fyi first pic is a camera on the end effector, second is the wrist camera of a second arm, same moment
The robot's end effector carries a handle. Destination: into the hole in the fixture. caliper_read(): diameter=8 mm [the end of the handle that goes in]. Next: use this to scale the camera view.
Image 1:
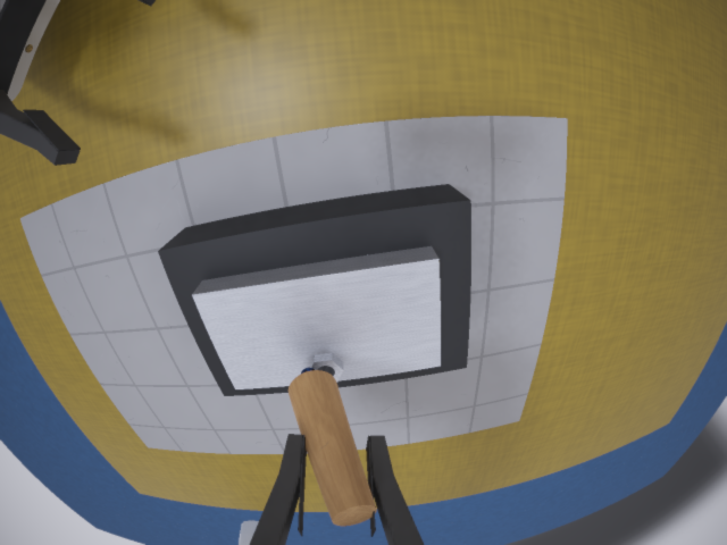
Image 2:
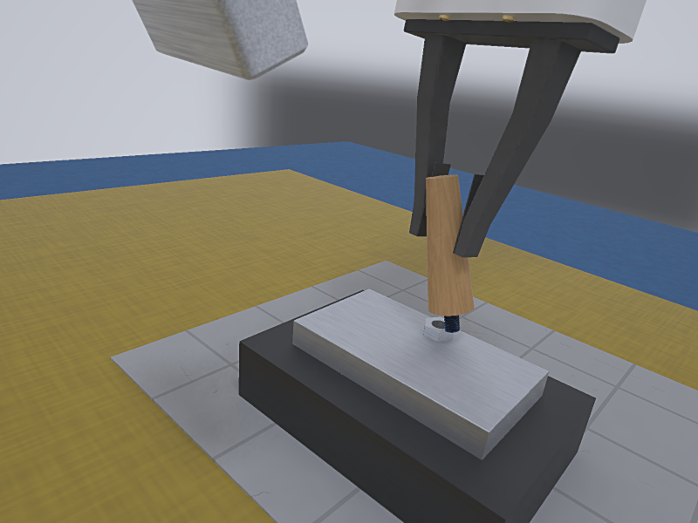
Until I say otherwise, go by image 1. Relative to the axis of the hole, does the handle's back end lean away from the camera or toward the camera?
toward
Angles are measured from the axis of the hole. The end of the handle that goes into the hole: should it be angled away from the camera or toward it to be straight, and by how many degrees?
Toward the camera, 5°
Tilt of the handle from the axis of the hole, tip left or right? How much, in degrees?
left, 14 deg
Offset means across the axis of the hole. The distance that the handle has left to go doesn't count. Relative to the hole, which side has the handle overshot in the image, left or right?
Left
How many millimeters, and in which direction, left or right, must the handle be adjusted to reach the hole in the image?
9 mm, right
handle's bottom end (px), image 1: (308, 373)
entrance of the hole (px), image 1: (326, 372)
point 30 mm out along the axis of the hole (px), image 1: (323, 419)
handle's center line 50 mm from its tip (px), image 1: (332, 452)
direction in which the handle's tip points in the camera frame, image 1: [-0.31, -0.39, 0.87]
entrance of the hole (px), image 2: (439, 324)
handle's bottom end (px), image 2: (452, 330)
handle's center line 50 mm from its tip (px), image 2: (445, 235)
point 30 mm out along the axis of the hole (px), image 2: (449, 273)
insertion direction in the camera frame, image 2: [-0.09, 0.92, 0.38]
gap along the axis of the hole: 0.001 m
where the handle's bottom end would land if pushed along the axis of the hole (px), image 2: (452, 332)
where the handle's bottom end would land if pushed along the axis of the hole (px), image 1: (308, 371)
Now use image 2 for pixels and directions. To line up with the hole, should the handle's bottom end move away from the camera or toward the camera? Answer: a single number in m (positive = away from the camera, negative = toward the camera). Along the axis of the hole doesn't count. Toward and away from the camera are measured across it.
+0.005
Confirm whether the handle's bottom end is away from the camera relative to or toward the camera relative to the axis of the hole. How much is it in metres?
toward, 0.005 m
